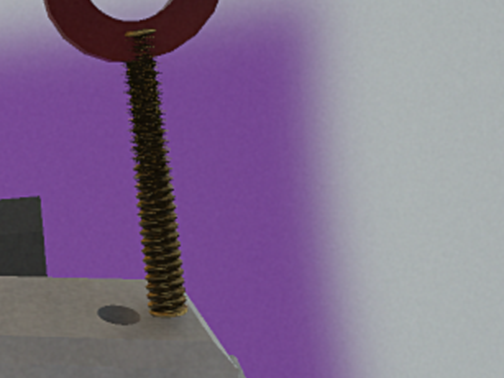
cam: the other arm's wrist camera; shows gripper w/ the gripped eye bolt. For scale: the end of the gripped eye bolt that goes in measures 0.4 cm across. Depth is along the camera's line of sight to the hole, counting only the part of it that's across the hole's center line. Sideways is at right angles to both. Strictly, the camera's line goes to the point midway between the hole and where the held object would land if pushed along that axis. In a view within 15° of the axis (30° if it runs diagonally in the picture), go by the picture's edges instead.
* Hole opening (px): (118, 314)
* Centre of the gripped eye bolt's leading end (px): (168, 312)
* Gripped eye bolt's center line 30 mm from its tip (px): (135, 21)
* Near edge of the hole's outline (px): (116, 324)
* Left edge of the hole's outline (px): (97, 311)
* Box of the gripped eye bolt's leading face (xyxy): [148, 307, 187, 318]
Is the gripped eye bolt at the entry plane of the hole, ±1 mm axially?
Yes
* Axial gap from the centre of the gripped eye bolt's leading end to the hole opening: 0.6 mm
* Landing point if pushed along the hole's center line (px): (167, 318)
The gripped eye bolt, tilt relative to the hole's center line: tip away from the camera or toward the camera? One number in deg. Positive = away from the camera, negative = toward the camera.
-10
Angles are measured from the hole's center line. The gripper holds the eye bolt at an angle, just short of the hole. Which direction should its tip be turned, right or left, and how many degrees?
Left, 13 degrees
